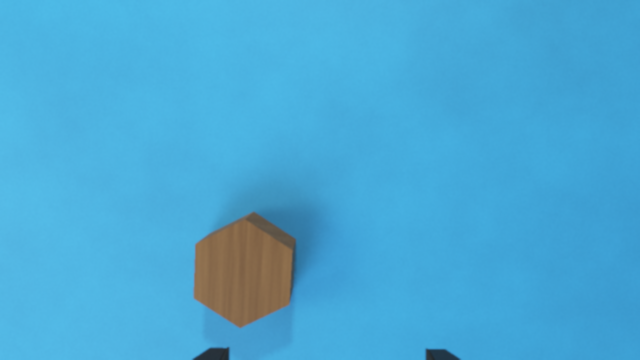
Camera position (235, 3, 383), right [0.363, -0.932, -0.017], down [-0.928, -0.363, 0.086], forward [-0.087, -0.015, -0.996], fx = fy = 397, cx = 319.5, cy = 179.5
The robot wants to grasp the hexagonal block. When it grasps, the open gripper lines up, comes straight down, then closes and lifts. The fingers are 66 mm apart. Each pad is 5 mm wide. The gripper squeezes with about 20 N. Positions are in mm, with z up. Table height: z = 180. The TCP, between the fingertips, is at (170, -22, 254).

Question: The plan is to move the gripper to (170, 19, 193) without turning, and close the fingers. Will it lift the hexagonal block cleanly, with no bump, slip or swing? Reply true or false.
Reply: true
